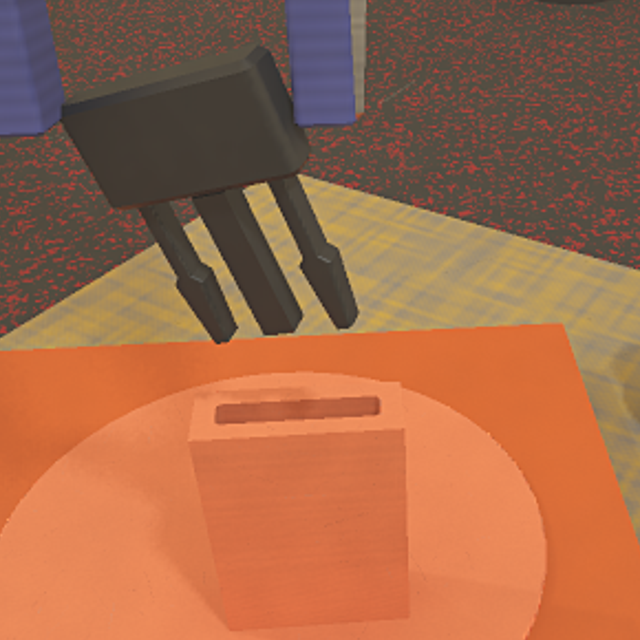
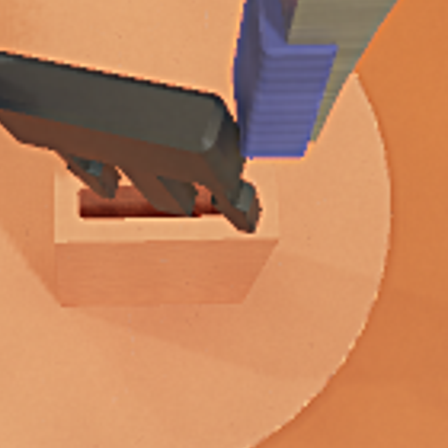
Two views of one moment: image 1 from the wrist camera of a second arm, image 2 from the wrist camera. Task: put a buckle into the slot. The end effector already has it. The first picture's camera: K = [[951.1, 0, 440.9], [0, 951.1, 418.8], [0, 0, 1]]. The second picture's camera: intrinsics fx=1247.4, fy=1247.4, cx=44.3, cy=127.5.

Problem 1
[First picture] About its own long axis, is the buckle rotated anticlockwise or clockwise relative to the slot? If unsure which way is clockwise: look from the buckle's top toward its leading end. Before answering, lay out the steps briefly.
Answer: Across its leading end, its midline runs from (219, 336) to (355, 319)
Matched to the slot, that would run from (212, 352) to (360, 303)
So it's rolled about 21° clockwise
Final answer: clockwise
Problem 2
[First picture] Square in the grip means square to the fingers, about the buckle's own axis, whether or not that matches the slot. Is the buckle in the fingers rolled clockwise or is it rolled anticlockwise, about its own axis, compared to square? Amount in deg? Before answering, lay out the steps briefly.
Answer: Across its leading end, its midline runs from (219, 336) to (355, 319)
Square in the fingers, that would run from (212, 353) to (360, 302)
So it's rolled about 21° clockwise
Final answer: 21° clockwise
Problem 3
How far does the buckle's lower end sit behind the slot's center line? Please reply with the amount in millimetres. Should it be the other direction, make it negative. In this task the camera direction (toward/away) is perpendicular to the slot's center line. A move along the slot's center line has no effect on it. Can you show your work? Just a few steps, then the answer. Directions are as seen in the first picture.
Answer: The first picture: leading end at (285, 328), slot at (298, 410)
The second picture: leading end at (177, 201), slot at (165, 201)
Let g be the gap along the axis, d the offset away from the first picture's camera, and s the offset to the right in the first picture
s ≈ -0.5 mm
In the first picture it looks 12.3 mm out along the axis: 0.78 g + 0.63 d = 12.3
In the second picture it looks 0.3 mm out along the axis: 0.29 g + 0.9 d + 0.33 s = 0.3
Solving: g = 20.8 mm, d = -6.2 mm
Final answer: -6.2
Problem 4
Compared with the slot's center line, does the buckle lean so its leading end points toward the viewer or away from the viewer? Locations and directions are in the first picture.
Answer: toward
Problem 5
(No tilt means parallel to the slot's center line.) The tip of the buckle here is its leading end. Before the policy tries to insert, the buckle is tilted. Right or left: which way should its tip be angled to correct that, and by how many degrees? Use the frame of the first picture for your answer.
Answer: Left, 18 degrees
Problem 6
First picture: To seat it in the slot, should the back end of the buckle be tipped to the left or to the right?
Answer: right
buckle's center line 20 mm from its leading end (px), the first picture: (225, 211)
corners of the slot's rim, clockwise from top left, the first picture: (215, 404), (380, 395), (381, 415), (213, 425)
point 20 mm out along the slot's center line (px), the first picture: (286, 309)
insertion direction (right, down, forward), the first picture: [-0.01, 0.77, 0.64]
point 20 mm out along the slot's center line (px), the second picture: (174, 161)
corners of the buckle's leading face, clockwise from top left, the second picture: (105, 170), (262, 207), (254, 235), (97, 196)
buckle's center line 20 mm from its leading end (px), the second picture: (138, 153)
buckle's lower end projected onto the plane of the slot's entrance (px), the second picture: (168, 239)
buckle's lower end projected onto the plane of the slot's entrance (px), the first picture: (298, 434)
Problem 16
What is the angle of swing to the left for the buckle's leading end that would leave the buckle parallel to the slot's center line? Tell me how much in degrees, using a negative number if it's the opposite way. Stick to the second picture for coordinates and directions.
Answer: 18
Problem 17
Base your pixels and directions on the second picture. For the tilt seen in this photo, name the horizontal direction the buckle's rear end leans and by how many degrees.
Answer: Left, 18°
